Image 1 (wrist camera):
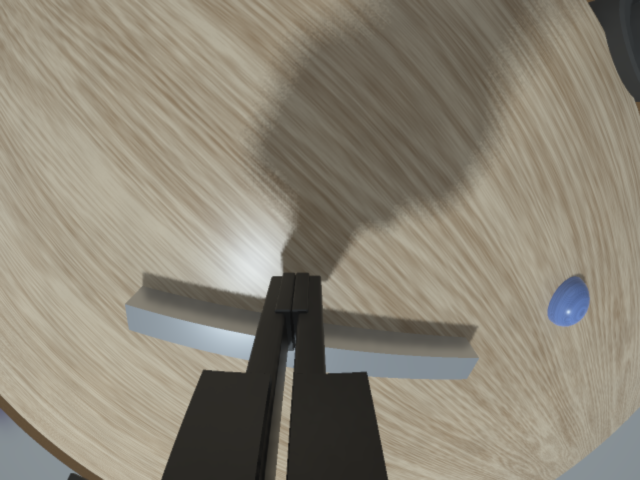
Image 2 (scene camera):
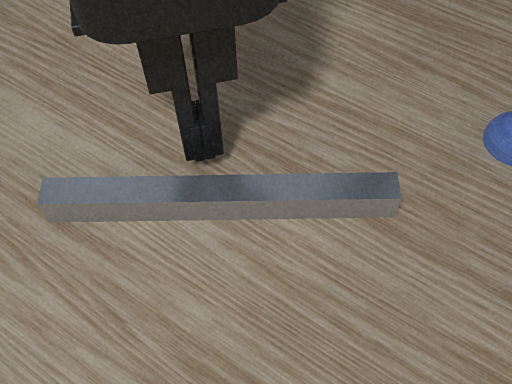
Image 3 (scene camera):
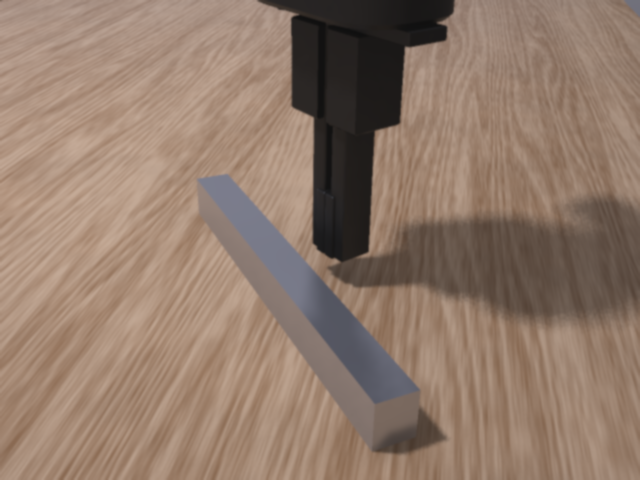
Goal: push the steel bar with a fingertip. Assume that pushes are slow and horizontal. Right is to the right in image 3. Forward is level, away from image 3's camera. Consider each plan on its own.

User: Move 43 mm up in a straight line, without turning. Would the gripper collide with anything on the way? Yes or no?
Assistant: No

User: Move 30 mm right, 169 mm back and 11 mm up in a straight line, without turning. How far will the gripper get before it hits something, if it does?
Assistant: About 58 mm

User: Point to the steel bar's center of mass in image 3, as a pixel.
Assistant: [282, 280]

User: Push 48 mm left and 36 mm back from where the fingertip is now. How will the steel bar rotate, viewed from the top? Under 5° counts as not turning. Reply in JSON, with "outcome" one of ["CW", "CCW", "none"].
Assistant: {"outcome": "CCW"}

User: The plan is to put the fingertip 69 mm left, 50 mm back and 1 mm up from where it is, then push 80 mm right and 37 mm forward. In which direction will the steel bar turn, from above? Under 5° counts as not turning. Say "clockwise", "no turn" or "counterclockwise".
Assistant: counterclockwise

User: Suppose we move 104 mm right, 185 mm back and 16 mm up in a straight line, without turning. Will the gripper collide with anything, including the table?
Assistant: No

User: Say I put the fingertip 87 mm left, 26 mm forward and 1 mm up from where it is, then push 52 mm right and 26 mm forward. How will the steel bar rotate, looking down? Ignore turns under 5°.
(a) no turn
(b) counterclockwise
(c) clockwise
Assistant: c

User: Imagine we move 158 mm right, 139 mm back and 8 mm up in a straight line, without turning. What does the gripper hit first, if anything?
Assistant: Nothing

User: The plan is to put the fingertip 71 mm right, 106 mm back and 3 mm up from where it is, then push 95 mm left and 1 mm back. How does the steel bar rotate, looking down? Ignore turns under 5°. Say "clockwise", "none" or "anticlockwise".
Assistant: clockwise

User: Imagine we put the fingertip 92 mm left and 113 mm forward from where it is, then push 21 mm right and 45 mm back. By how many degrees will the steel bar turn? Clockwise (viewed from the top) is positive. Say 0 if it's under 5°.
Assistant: 0
